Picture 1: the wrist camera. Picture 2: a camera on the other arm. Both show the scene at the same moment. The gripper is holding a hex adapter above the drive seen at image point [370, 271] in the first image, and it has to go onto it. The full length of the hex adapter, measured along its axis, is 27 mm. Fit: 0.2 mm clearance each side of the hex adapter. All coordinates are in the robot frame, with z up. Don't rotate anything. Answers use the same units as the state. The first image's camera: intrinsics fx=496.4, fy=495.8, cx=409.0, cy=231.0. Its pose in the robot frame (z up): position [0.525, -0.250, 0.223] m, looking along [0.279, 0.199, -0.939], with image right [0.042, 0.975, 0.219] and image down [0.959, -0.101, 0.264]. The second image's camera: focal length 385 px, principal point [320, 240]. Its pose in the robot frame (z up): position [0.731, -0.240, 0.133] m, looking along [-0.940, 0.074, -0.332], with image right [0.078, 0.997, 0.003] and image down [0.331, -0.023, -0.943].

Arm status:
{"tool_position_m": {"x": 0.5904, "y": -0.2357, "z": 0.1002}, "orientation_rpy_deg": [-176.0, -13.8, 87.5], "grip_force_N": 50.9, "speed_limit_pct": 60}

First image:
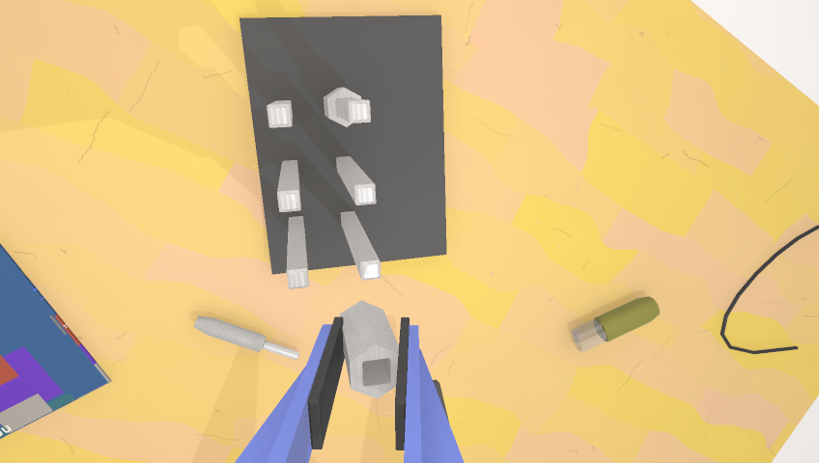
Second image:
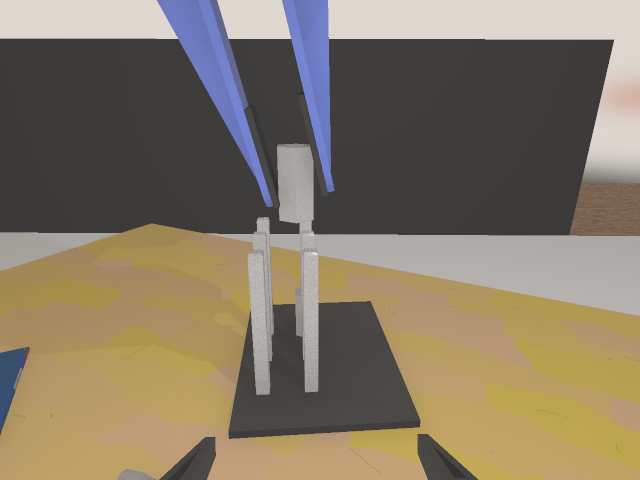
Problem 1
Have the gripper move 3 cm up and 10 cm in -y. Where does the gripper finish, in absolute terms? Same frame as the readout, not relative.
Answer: {"x": 0.5904, "y": -0.3357, "z": 0.1302}
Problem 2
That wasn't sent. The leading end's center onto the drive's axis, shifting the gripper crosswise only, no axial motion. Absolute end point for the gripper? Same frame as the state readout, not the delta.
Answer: {"x": 0.5812, "y": -0.2300, "z": 0.1002}
